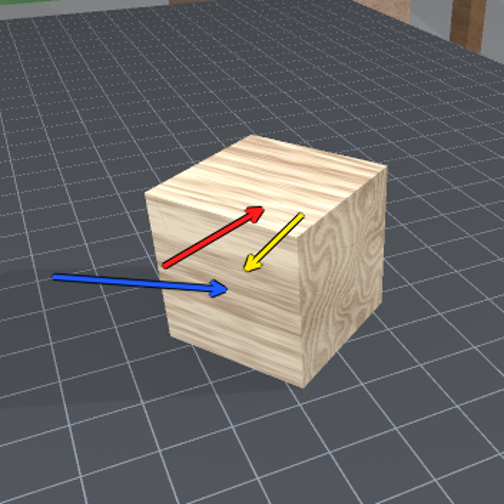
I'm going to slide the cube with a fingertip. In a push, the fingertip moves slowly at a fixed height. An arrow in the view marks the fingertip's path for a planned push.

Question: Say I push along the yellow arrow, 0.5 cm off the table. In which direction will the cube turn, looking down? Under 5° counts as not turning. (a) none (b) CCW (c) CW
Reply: b
